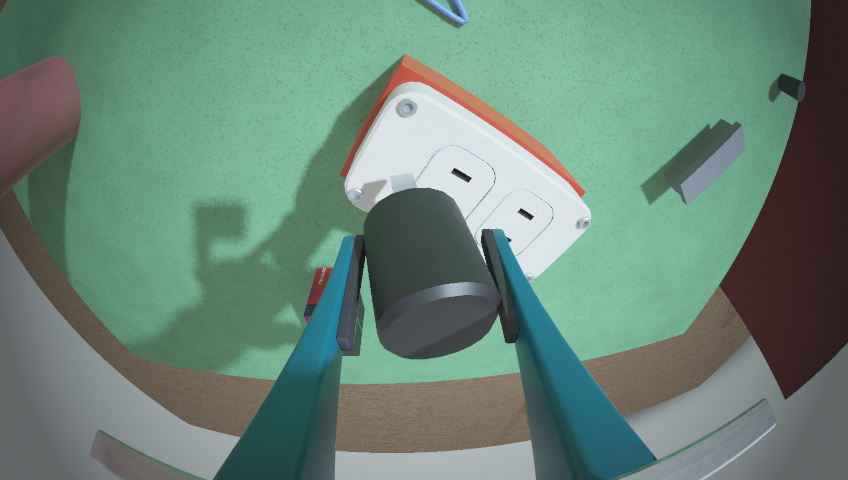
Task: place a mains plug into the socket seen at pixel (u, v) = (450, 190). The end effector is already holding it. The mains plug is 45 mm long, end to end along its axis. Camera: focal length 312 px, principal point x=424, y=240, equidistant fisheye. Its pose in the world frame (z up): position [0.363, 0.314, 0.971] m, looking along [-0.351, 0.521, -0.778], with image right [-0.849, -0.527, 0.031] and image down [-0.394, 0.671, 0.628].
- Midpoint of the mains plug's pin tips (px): x=402, y=194
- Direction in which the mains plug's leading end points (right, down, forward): [-0.22, -0.69, 0.69]
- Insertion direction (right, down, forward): [-0.03, -0.63, 0.78]
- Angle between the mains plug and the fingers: 12.4°
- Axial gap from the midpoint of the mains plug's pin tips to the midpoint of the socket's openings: 10.3 mm
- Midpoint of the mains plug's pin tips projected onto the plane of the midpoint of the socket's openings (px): x=403, y=177
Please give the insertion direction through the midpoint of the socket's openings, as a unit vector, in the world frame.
[0.00, 0.00, -1.00]
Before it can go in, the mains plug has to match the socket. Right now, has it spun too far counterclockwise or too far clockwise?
counterclockwise
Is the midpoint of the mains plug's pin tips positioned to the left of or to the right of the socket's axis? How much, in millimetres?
Left, 14.8 mm
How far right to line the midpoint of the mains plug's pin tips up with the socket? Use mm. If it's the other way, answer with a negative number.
14.8
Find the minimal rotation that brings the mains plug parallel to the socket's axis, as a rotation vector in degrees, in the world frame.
[-1, 12, 0]
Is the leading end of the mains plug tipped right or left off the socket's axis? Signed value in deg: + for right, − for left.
-10.4
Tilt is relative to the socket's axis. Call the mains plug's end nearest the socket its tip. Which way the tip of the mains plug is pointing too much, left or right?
It points too much to the left.
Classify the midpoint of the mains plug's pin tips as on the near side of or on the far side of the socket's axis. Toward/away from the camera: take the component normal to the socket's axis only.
Near side
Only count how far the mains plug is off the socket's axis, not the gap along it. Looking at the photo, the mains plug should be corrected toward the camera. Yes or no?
No
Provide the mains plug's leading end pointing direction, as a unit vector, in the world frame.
[0.21, 0.01, -0.98]
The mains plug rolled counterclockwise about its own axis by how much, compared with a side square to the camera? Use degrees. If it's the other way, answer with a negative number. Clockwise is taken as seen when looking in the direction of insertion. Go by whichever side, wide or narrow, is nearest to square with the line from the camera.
-9.0
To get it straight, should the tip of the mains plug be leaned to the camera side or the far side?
Lean it 6.8° to the far side.
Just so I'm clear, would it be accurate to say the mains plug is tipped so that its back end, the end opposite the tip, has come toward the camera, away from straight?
No
